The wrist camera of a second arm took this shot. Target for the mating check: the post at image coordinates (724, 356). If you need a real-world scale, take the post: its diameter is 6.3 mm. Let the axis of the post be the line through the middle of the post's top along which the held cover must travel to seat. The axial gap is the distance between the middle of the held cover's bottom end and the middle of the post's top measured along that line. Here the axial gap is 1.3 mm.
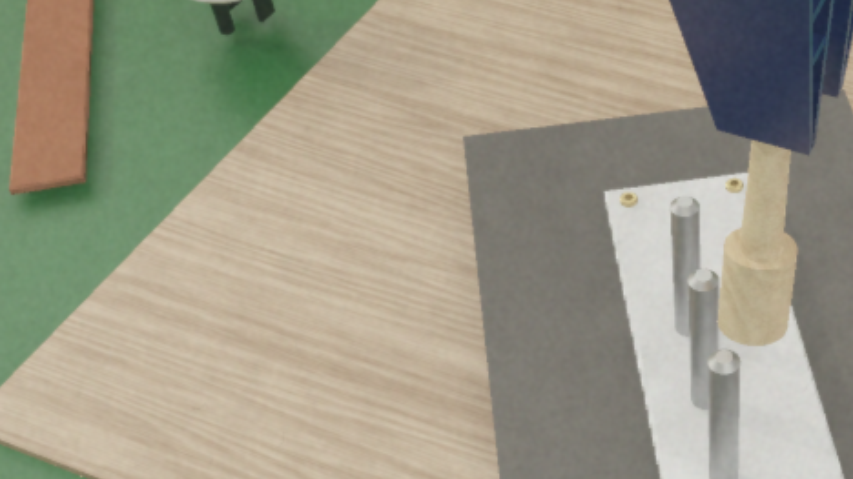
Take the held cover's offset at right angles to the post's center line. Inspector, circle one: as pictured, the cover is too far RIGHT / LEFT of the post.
Right
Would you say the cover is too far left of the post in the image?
No
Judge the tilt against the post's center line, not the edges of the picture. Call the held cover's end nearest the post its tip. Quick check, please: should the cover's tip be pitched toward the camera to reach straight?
No
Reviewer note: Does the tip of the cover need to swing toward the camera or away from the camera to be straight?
The tip needs to swing 9° away from the camera.
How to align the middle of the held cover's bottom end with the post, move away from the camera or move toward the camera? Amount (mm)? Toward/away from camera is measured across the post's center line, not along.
toward, 7.2 mm
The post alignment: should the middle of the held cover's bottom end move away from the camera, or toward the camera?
toward
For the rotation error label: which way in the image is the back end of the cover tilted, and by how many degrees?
Right, 4°
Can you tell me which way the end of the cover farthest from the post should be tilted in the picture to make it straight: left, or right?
Left
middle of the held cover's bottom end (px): (752, 324)
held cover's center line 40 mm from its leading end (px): (770, 149)
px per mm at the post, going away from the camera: 4.1
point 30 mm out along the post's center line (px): (724, 247)
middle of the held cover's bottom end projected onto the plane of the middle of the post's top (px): (752, 328)
